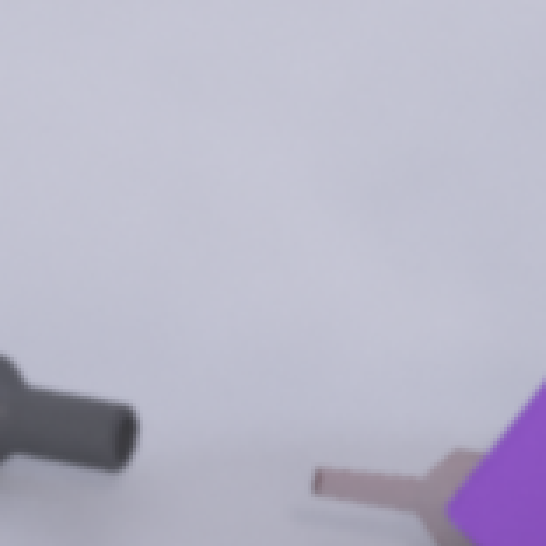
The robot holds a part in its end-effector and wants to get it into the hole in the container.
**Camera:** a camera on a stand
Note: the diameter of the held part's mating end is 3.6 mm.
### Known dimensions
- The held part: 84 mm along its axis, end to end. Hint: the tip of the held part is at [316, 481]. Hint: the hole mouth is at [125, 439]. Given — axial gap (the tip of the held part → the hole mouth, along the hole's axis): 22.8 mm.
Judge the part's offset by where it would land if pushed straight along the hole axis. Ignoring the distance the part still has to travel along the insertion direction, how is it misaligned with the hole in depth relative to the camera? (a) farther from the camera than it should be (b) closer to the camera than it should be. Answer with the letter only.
b

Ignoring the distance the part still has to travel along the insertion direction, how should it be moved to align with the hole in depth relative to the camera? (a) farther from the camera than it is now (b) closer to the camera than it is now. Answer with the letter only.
a

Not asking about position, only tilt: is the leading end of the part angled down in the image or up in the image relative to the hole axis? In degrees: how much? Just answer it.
down, 2.7 degrees

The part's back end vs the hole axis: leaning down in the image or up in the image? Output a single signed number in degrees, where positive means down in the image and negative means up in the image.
-2.7

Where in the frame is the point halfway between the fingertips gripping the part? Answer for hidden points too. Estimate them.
[520, 530]

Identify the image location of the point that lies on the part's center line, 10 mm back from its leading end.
[415, 494]

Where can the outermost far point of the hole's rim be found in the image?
[134, 440]

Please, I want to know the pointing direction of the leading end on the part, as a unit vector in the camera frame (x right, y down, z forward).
[-0.98, -0.12, 0.15]

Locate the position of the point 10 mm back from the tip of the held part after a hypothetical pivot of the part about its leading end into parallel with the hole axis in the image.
[409, 498]

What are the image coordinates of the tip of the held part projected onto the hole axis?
[331, 478]

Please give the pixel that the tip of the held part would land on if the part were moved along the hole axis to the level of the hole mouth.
[109, 441]
